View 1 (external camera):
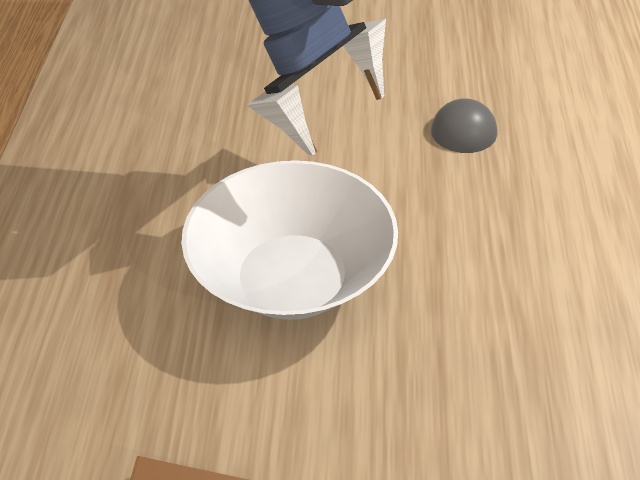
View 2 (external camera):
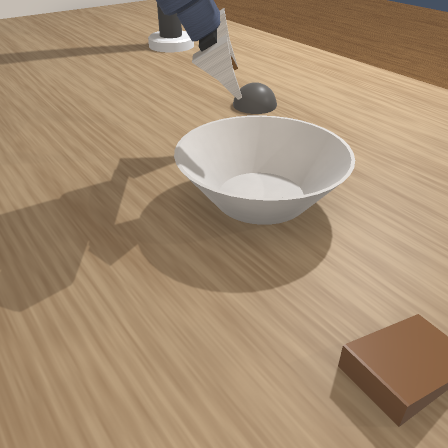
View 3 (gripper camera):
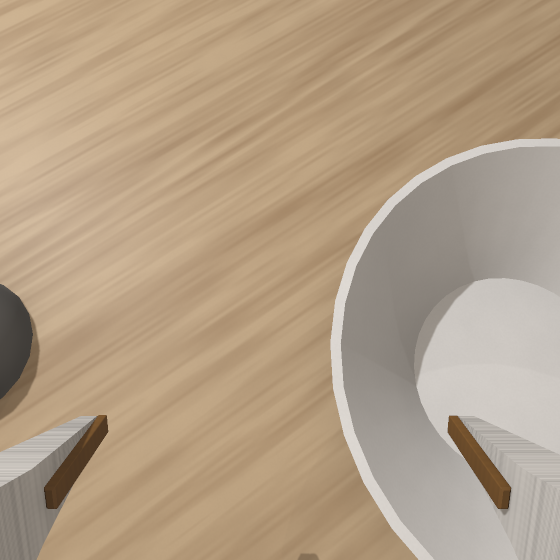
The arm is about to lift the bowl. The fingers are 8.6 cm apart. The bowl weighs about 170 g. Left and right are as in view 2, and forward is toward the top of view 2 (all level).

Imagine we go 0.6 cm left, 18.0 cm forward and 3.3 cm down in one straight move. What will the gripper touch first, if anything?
Nothing
